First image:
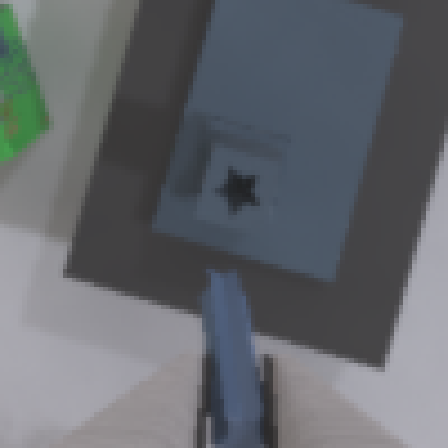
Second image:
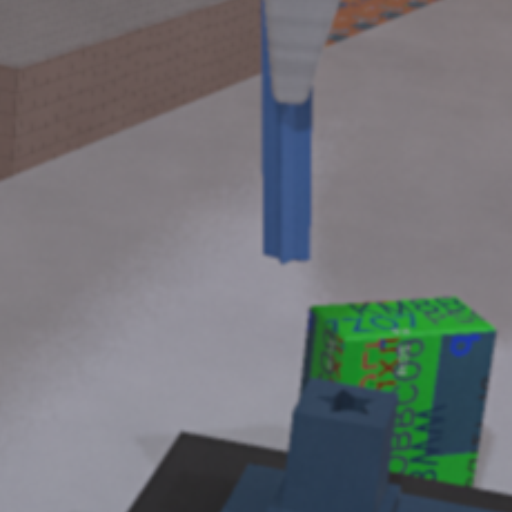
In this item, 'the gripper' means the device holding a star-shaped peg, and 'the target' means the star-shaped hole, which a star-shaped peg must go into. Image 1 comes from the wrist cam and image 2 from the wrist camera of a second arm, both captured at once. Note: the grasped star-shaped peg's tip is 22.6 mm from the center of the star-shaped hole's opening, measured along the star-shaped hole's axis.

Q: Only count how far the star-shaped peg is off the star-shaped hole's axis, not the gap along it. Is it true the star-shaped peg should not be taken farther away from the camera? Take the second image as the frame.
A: Yes

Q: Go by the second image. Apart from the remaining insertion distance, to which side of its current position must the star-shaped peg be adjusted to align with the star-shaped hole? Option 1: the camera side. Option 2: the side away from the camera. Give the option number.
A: 1

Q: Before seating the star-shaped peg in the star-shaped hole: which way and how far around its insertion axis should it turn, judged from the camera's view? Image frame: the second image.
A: clockwise 15°

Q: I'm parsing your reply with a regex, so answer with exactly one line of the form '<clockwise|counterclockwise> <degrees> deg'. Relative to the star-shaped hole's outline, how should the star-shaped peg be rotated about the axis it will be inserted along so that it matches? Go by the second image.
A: clockwise 15 deg

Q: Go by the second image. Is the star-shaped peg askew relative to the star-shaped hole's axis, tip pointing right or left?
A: right

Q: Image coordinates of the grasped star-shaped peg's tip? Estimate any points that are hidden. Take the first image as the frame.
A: (222, 287)

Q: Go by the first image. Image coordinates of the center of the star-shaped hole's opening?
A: (238, 190)

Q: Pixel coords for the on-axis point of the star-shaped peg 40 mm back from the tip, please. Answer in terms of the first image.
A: (239, 416)

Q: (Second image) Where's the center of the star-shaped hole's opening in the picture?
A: (346, 402)

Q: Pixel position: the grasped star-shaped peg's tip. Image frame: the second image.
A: (288, 256)

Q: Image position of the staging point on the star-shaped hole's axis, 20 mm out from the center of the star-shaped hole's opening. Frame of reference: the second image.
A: (361, 283)

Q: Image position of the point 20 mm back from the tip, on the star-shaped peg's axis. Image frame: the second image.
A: (289, 133)

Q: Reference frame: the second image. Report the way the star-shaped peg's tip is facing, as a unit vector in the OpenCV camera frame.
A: [0.02, 0.89, 0.45]

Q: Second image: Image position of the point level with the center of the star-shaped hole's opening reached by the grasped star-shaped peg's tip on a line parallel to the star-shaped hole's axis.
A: (274, 390)

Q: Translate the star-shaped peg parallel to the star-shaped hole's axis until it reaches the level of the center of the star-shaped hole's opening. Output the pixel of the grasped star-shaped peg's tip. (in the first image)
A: (225, 250)
